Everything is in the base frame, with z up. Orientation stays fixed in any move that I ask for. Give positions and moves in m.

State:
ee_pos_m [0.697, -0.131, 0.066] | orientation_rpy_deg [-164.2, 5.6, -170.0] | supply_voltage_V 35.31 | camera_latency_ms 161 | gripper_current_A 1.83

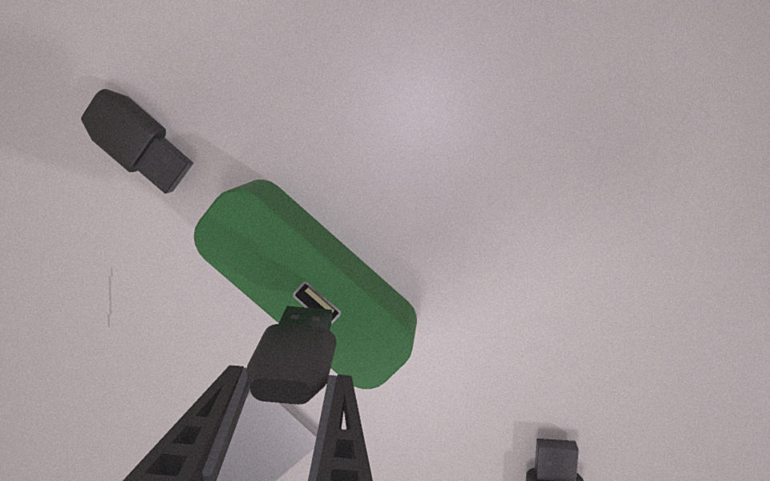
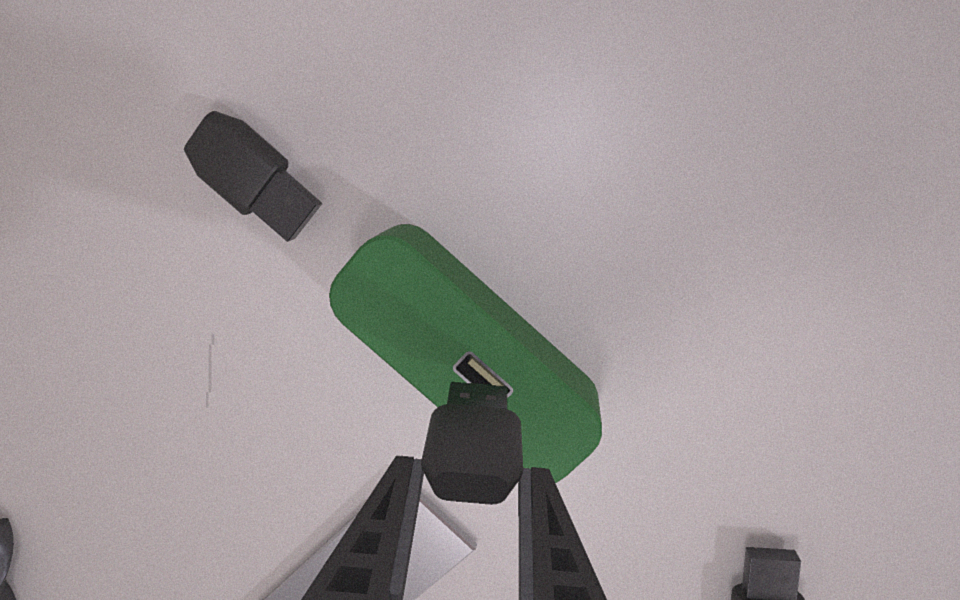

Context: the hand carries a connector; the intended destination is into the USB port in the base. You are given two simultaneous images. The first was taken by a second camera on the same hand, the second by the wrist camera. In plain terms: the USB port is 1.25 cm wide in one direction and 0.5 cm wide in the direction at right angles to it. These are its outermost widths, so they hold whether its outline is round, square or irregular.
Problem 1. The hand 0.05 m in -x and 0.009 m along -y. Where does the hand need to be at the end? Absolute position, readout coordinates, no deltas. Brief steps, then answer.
Now at [0.697, -0.131, 0.066]
Move by [-0.050, -0.009, 0.000]
x: 0.697 - 0.050 = 0.647
y: -0.131 - 0.009 = -0.140
z: 0.066 + 0.000 = 0.066
Answer: [0.647, -0.140, 0.066]
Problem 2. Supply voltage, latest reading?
35.31 V
